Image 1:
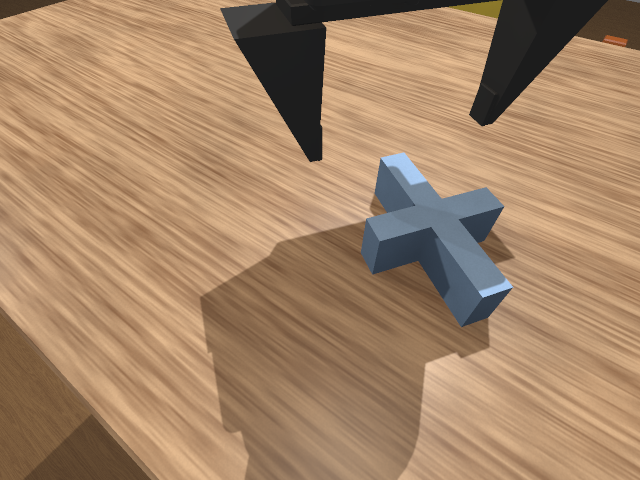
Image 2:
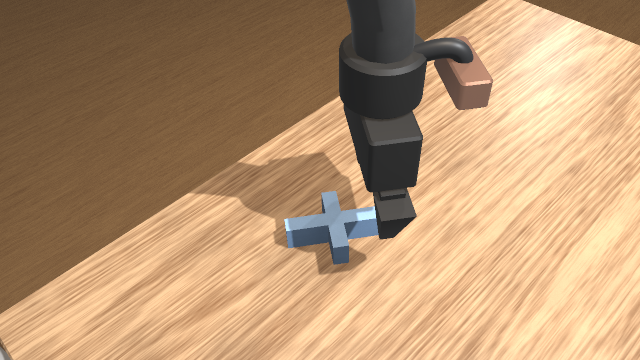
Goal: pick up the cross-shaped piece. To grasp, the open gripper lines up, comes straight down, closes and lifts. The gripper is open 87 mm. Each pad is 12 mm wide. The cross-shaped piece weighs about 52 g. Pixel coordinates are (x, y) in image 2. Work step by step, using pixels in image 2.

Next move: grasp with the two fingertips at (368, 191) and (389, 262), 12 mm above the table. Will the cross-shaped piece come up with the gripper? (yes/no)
Way in: clear.
The fingers overlap it by 14 mm from their tips.
Width at the pads: 14 mm
Once gripped, the pads press on it head-on.
Weight: about 52 g
Center of mass: (334, 226), 43 mm horizontally from the middle of where it's gripped
The pads can hold that.
Answer: yes
